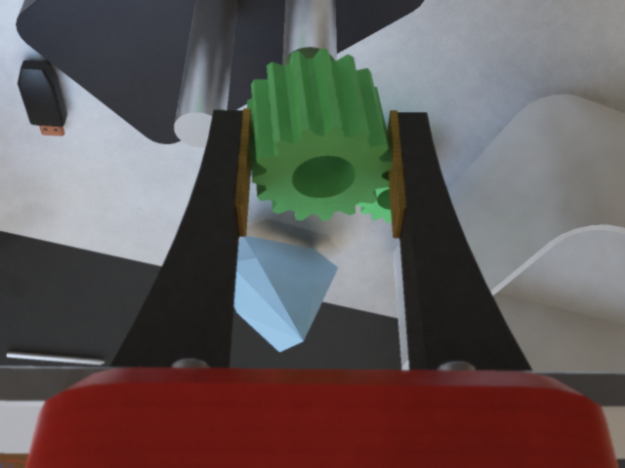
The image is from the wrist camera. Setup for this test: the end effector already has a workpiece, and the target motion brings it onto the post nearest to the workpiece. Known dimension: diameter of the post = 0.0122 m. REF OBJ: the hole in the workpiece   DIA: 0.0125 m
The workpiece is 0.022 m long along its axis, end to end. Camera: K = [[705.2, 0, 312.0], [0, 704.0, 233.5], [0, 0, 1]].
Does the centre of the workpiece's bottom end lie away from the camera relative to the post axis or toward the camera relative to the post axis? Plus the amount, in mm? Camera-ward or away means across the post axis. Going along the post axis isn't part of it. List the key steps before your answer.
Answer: Leading end at [312, 101], post at [309, 69]
Gap along the axis ≈ 10.8 mm
Pushed straight on, it lands at [312, 67]
Its miss has a component of 1.5 px toward the camera
Scale that way ≈ 3.53 px/mm
Offset = 1.5 / 3.53 = 0.4 mm
Answer: Toward, 0.4 mm
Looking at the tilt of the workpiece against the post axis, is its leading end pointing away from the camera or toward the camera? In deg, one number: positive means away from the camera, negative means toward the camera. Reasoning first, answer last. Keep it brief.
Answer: If it were straight, the workpiece would be seen about 43° from end-on
It's seen about 43° from end-on
Its rear end leans 43 - 43 = 0°
Answer: 0
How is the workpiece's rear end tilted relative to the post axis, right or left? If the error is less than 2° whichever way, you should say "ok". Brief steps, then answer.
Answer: Leading end at [312, 101]
20 mm back along its center line: [322, 171]
If it were straight, that would be at [312, 171]
The difference has a component of 10.8 px right
At about 5.11 px/mm, that's 10.8 / 5.11 = 2.1 mm
Its rear end leans asin(2.1 / 20) = 6° that way, so its leading end points left
Answer: Right
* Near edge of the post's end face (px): [309, 47]
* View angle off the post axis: 40°
